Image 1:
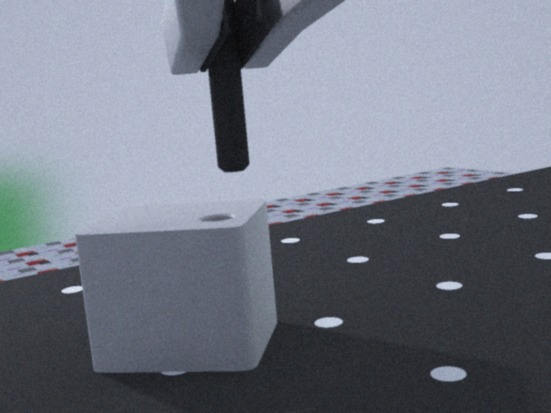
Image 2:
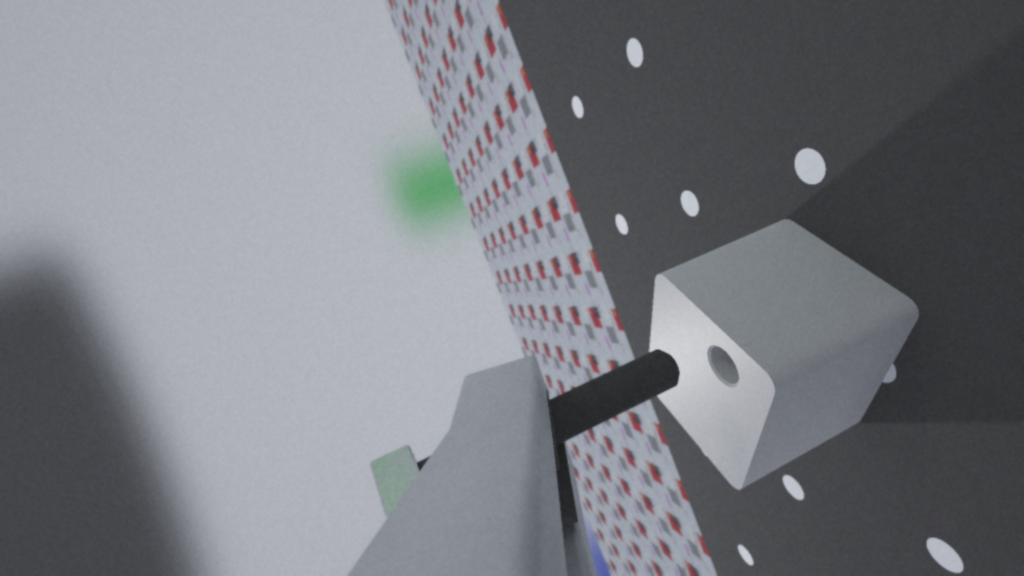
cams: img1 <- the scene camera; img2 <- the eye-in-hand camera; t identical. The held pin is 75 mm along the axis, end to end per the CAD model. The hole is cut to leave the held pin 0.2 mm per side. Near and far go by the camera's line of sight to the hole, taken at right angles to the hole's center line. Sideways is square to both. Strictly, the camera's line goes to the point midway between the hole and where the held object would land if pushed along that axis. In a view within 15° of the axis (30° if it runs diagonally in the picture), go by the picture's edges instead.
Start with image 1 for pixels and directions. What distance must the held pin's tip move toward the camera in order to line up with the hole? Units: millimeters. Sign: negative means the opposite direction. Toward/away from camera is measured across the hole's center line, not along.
1.4

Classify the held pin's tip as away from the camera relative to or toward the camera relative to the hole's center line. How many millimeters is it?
1.4 mm away

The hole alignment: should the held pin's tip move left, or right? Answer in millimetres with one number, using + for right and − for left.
-6.9

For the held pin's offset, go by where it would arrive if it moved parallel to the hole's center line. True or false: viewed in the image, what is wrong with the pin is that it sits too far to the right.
True

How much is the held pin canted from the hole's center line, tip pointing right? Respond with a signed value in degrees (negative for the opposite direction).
0.0
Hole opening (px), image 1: (217, 217)
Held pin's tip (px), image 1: (234, 170)
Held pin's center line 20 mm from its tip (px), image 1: (228, 108)
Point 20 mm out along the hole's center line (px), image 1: (210, 155)
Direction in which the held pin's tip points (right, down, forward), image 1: [0.09, 0.98, 0.18]
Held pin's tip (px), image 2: (671, 364)
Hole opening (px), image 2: (722, 366)
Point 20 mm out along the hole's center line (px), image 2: (658, 398)
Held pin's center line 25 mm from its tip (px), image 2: (584, 406)
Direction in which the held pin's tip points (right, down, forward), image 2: [0.90, -0.37, 0.23]
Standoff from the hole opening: 14.3 mm
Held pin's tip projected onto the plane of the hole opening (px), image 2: (717, 342)
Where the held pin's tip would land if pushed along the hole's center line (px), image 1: (238, 214)

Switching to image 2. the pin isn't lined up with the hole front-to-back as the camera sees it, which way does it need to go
back, away from the camera

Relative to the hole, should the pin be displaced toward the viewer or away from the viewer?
Away from the viewer
